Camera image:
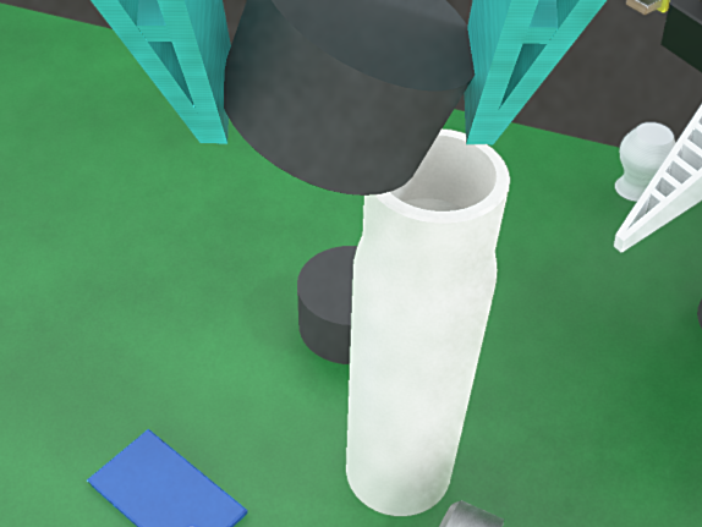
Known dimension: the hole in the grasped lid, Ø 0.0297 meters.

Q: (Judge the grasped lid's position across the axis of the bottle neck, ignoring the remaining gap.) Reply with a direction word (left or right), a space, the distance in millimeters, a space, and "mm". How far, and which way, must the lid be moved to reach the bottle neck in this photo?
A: right 21 mm

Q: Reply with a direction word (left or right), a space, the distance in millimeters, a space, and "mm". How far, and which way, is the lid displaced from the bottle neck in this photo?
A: left 21 mm

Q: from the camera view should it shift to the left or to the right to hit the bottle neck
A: to the right

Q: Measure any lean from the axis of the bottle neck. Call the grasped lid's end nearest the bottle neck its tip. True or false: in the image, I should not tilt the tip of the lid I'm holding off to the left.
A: True

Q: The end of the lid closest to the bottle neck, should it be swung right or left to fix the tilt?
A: It should be swung right.

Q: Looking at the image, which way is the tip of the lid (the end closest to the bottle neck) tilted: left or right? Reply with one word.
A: left

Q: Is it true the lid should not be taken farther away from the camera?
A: No

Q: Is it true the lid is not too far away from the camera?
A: Yes

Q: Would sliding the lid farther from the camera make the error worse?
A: No

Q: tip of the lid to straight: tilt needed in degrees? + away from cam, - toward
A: +2°
